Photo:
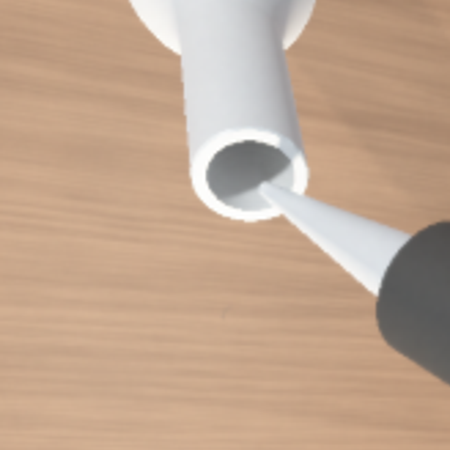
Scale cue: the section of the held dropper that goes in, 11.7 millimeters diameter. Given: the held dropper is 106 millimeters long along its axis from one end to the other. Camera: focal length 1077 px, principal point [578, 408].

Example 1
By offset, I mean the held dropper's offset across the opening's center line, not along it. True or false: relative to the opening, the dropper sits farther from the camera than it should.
True
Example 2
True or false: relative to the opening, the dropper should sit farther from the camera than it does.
False
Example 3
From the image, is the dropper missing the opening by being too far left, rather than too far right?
No
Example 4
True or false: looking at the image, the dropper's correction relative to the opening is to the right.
False
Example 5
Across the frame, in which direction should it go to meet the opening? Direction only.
left
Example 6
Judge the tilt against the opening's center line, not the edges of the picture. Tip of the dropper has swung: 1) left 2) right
1
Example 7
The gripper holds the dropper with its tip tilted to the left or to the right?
The tip is tilted to the left.
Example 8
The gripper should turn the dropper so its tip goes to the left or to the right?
So the tip goes to the right.
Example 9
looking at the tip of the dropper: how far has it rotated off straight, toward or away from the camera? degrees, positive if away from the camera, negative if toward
+9.6°
